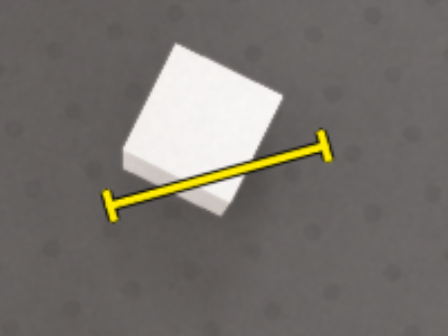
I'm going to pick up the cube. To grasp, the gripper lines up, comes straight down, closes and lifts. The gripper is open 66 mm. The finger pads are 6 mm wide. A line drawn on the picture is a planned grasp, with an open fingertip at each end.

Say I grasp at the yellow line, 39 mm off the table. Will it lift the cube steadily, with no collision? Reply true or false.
false
